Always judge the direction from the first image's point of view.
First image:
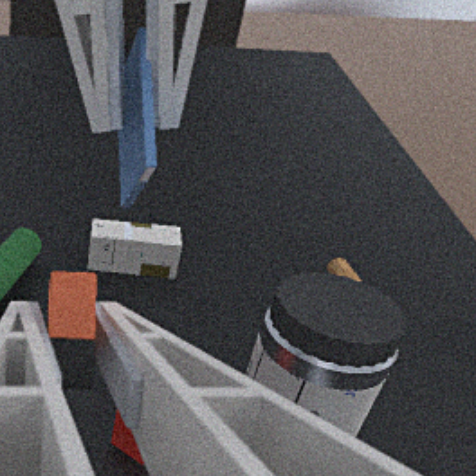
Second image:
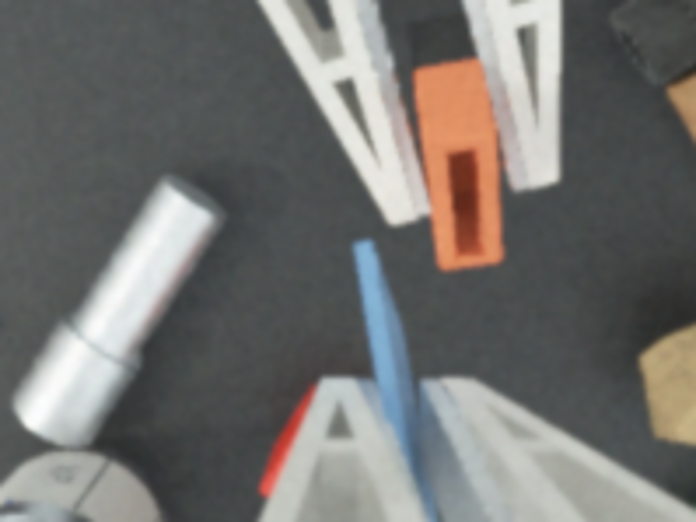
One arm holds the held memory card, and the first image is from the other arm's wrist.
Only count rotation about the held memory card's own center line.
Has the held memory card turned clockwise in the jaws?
Yes
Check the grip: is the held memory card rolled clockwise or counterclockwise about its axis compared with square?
Clockwise
